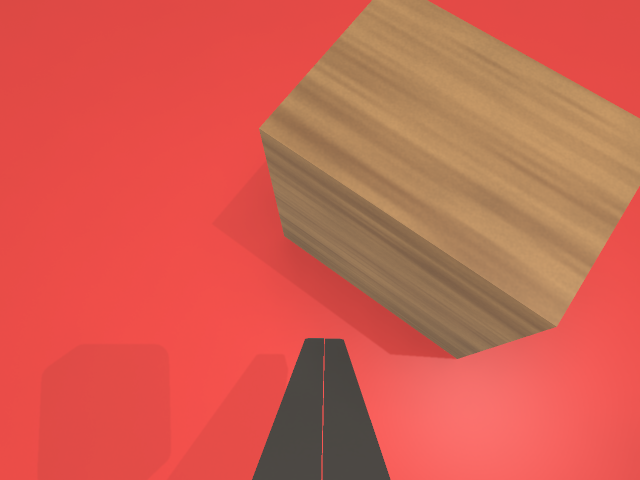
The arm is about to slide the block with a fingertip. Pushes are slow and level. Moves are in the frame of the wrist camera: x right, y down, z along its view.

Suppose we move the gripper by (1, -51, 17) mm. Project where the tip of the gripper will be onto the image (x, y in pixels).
(327, 159)

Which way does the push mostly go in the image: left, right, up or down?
up

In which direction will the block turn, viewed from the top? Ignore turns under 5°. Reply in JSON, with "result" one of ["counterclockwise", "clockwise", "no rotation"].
{"result": "clockwise"}

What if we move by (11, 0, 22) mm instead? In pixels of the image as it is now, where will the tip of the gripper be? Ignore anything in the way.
(358, 330)

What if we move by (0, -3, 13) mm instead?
(323, 327)
